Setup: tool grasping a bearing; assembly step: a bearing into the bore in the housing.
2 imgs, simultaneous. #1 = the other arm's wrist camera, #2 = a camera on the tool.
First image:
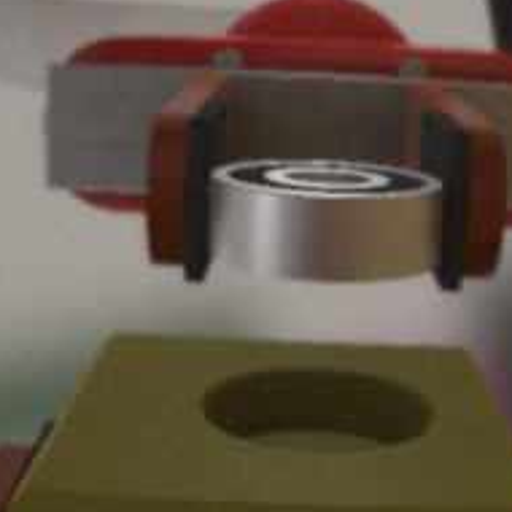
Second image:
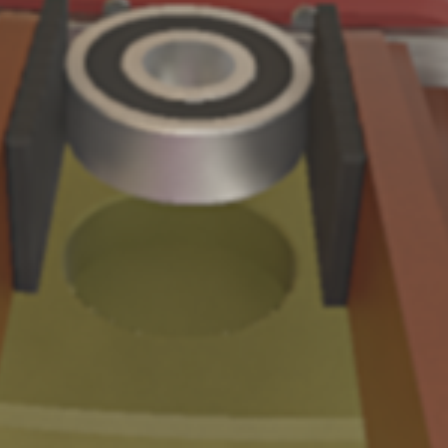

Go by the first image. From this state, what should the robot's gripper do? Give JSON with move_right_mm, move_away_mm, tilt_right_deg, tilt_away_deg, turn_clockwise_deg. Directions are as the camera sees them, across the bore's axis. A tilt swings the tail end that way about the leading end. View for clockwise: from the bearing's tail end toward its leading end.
{"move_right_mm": 0.2, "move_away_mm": 0.1, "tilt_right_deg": 0, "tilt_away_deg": 0, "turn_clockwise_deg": 0}
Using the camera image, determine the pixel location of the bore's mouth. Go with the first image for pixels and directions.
(318, 405)
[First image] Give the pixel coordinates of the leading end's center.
(323, 254)
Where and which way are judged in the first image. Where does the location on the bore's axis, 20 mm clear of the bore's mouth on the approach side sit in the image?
(325, 244)
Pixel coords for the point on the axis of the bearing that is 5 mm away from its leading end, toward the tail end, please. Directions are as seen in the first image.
(325, 211)
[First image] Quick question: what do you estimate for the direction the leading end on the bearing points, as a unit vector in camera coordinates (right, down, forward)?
[-0.06, 0.99, 0.15]
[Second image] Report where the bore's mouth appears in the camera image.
(180, 256)
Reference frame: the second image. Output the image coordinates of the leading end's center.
(186, 130)
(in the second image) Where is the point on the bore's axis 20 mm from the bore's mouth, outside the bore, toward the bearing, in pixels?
(184, 122)
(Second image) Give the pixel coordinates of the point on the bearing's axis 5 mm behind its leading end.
(187, 93)
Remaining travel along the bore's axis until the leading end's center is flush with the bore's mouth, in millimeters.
18.8 mm
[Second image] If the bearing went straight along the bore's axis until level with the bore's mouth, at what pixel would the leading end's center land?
(181, 256)
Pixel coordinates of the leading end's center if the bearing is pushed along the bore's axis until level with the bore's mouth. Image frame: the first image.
(316, 406)
